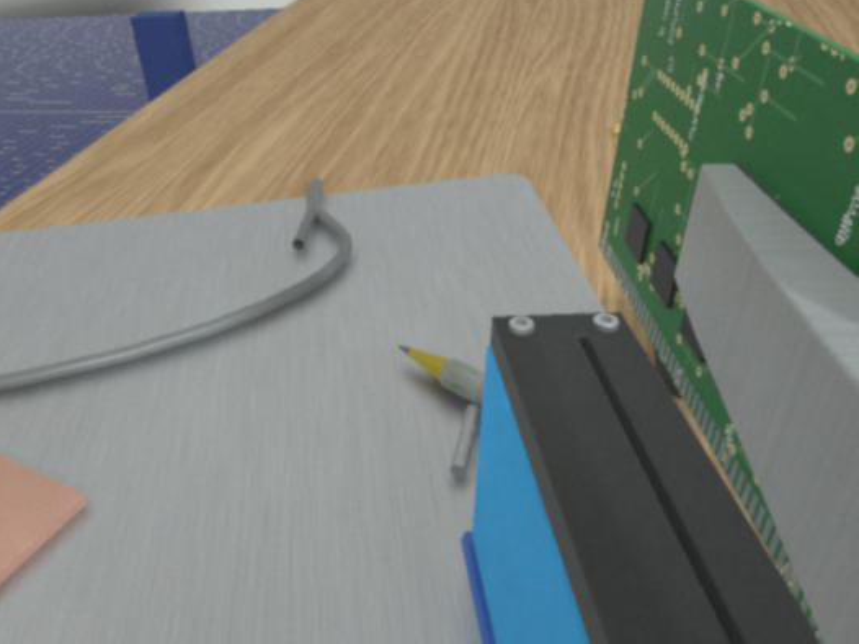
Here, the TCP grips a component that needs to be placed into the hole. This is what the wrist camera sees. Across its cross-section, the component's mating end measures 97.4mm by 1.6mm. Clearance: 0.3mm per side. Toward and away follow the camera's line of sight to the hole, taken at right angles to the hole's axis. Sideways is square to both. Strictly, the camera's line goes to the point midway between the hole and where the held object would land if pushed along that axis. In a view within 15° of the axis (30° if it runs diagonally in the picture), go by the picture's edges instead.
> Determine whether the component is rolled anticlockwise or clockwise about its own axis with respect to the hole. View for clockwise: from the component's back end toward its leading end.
clockwise

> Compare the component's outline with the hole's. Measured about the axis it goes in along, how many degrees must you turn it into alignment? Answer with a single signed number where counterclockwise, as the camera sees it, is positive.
+2 degrees

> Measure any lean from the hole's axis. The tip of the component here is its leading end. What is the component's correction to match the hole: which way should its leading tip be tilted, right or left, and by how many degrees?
Right, 2 degrees

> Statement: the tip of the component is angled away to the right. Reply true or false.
false

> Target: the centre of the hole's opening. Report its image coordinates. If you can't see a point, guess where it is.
(667, 503)

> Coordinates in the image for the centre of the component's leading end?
(689, 402)

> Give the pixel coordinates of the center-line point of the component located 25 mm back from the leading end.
(728, 265)

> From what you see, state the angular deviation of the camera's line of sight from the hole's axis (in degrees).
47

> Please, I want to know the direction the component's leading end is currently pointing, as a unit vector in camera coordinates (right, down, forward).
[0.00, 0.86, 0.50]

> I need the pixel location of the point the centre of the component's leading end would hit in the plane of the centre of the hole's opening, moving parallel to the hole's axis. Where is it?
(666, 502)

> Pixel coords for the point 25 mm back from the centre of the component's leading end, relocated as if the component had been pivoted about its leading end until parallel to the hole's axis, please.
(723, 263)
